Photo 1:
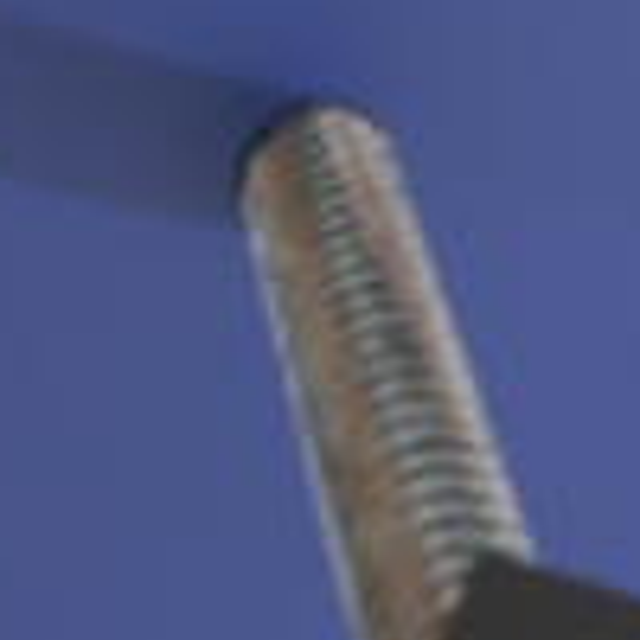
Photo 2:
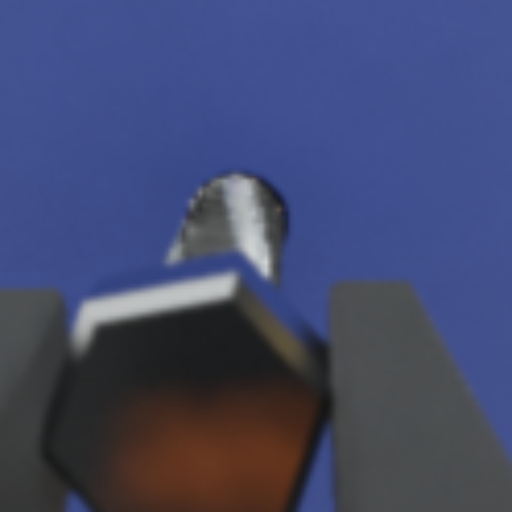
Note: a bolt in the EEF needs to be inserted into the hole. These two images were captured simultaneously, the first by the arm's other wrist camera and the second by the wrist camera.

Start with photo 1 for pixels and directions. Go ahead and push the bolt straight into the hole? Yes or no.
Yes. It's lined up and straight, so guide it straight in.
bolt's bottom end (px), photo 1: (315, 175)
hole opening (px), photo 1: (312, 177)
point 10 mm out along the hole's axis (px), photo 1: (336, 258)
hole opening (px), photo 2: (238, 222)
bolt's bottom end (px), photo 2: (235, 222)
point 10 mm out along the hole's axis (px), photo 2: (234, 238)
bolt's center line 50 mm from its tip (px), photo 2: (210, 323)
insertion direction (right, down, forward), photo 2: [0.00, -0.02, 1.00]
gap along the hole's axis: 0 mm
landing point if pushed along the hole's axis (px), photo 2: (235, 222)
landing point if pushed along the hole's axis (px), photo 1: (314, 174)
